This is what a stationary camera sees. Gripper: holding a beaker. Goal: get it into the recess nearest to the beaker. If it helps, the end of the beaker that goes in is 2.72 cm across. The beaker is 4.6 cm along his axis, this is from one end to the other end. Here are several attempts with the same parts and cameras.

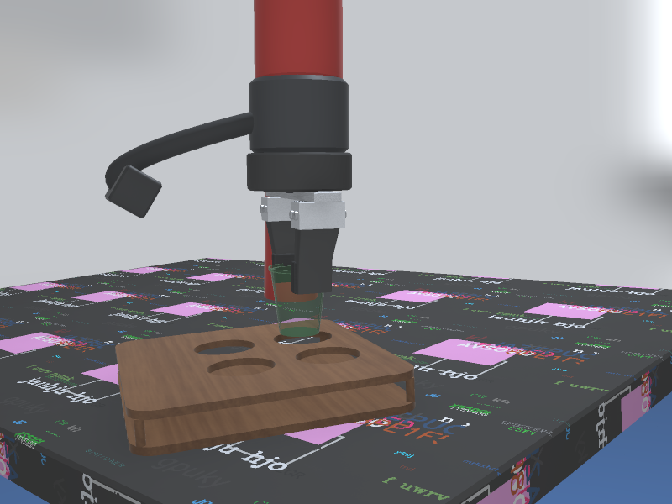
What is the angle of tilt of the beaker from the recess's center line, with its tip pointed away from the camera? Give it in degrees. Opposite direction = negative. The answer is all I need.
1
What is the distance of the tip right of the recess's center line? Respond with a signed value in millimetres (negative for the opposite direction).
-2.0
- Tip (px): (299,332)
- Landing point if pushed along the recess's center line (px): (299,336)
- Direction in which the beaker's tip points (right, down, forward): [0.01, 0.99, 0.12]

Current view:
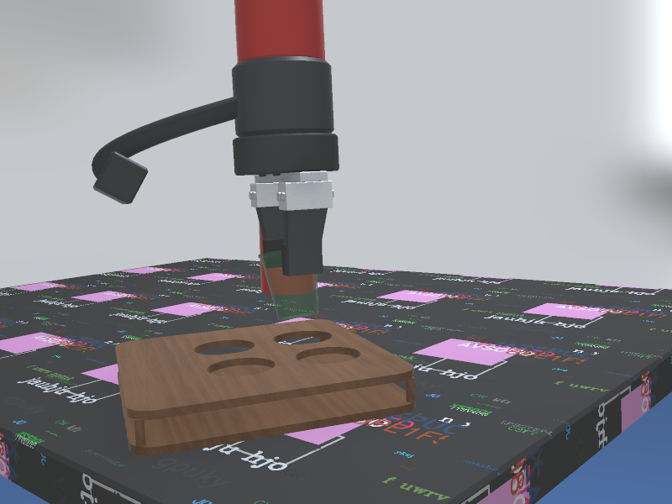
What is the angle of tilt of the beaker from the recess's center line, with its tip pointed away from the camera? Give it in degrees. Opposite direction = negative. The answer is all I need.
-9
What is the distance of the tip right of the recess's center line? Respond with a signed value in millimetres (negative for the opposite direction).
-2.1
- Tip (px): (298,316)
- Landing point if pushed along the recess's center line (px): (299,338)
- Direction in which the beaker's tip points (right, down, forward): [0.16, 0.99, -0.04]

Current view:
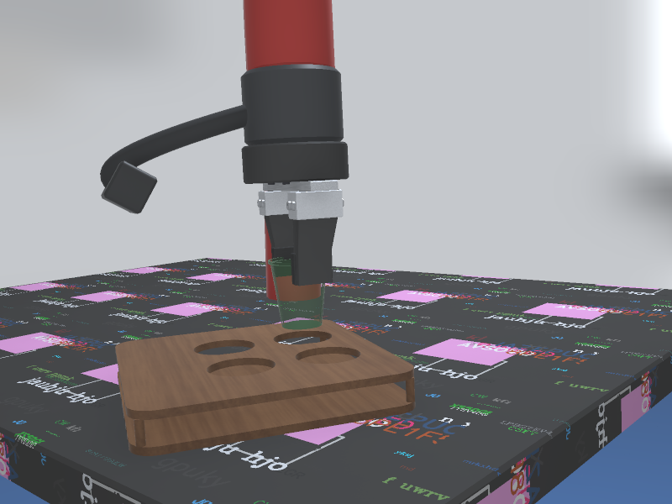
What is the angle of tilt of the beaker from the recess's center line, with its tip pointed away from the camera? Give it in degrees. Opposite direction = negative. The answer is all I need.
0
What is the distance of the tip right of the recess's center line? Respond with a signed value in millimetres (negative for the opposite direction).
0.0
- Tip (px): (302,325)
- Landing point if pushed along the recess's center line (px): (302,337)
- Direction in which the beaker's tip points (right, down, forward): [0.05, 0.99, 0.11]
